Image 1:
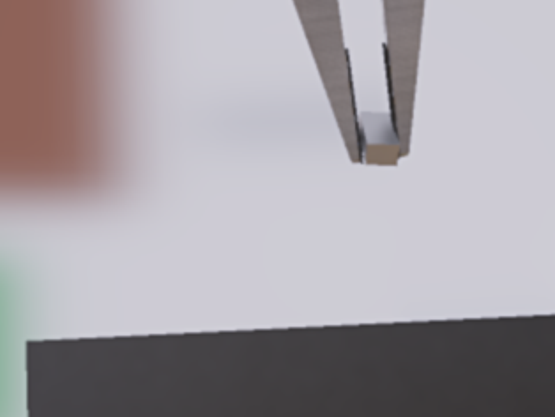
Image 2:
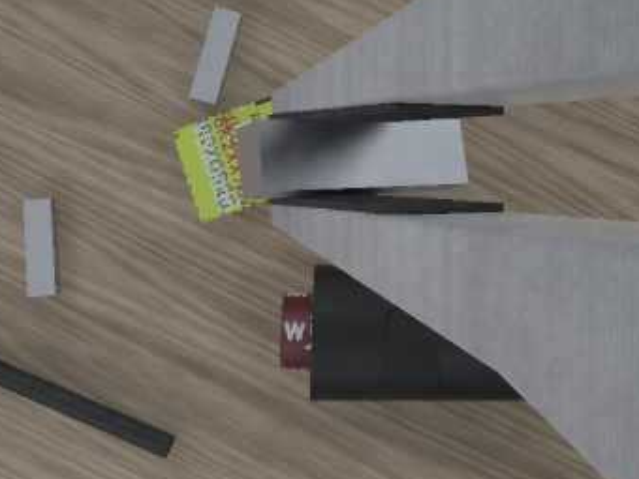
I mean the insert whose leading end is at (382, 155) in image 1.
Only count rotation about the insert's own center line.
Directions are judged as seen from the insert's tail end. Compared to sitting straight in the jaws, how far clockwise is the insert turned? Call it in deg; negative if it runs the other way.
-11.5

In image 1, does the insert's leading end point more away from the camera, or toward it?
Toward

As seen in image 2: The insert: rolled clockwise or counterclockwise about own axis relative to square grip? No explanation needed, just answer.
Counterclockwise
